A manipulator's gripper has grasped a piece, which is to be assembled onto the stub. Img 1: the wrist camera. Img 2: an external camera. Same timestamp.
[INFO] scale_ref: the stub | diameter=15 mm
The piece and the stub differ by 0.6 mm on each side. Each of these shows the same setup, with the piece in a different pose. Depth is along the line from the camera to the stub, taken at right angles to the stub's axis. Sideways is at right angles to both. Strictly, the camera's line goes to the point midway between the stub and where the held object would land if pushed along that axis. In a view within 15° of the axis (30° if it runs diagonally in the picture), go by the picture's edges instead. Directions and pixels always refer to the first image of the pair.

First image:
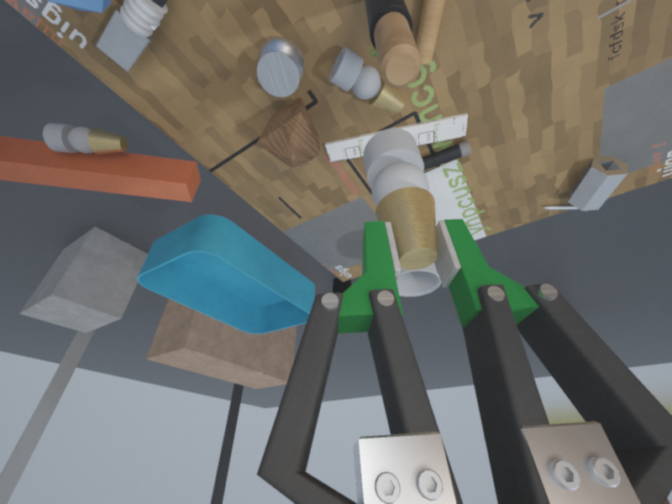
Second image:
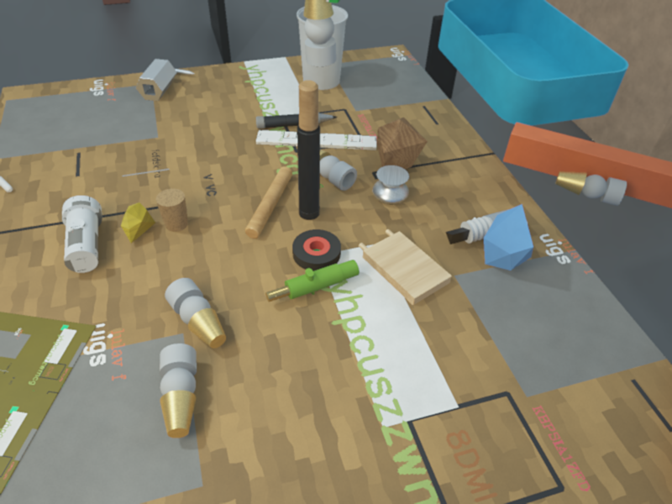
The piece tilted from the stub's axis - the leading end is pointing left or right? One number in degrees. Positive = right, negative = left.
-4
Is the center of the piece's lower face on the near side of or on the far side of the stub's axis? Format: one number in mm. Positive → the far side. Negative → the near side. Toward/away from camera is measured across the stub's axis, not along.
31.1
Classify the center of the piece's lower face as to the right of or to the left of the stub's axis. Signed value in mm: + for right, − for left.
-10.6
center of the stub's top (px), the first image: (401, 69)
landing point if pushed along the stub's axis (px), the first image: (388, 147)
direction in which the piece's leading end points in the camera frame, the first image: [-0.06, -0.80, 0.59]

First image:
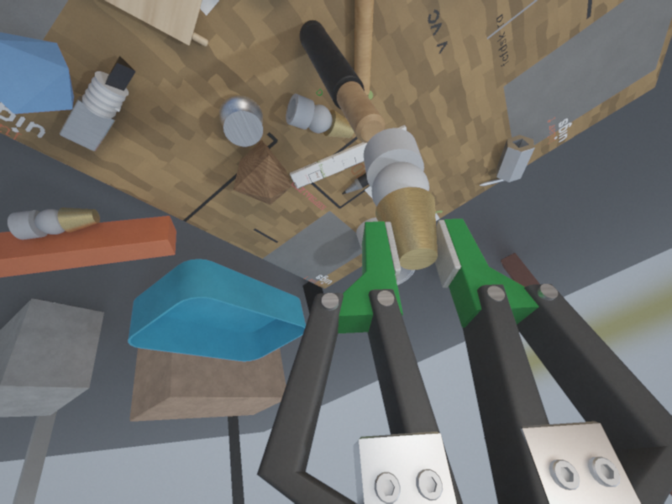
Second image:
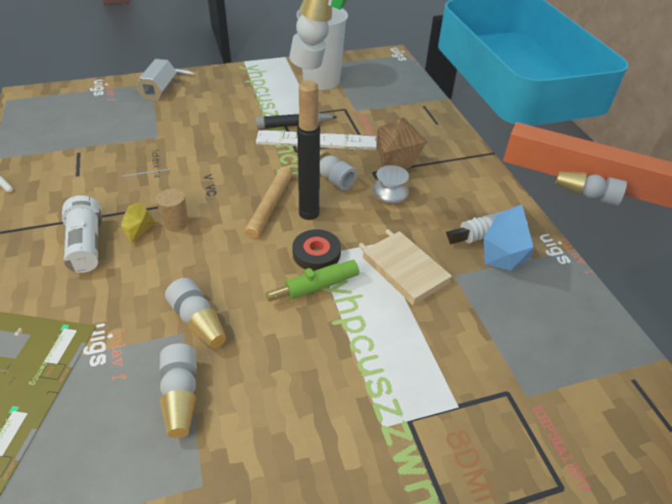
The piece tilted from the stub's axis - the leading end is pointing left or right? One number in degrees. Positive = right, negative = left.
10
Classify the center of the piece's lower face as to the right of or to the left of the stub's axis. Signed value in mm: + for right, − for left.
1.7
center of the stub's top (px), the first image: (371, 131)
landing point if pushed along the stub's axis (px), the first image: (375, 130)
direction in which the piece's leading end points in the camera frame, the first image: [-0.06, -0.80, 0.59]

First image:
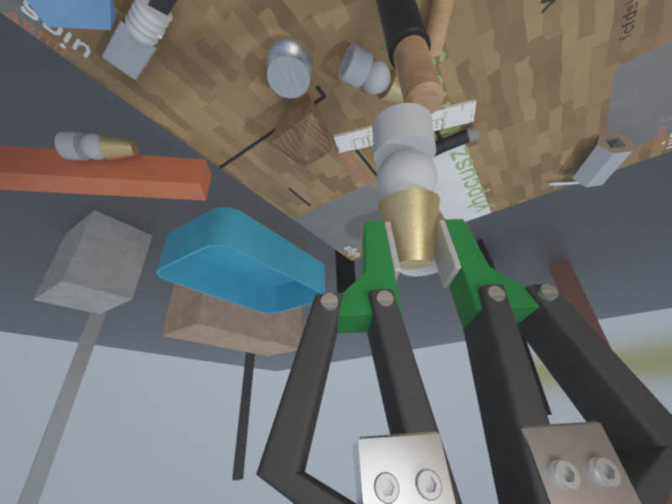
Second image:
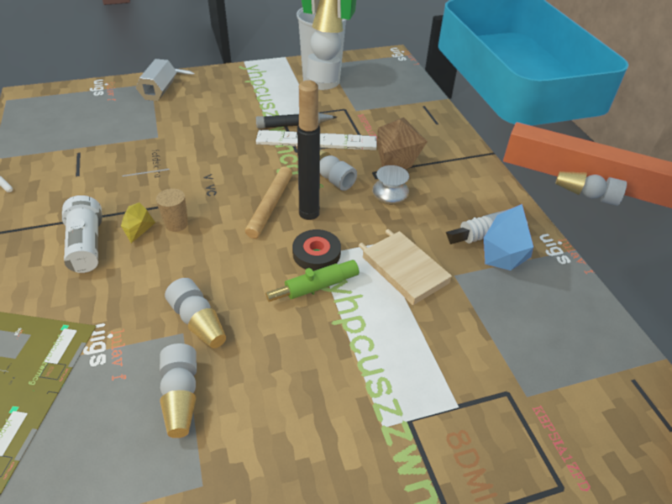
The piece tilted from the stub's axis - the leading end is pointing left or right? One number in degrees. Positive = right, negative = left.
6
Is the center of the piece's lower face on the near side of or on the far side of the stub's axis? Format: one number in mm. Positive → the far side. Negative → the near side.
3.5
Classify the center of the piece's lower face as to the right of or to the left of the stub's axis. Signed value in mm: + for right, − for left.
-10.6
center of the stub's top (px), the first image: (425, 104)
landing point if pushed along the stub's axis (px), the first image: (400, 121)
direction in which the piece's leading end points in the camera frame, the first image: [0.00, -0.95, 0.32]
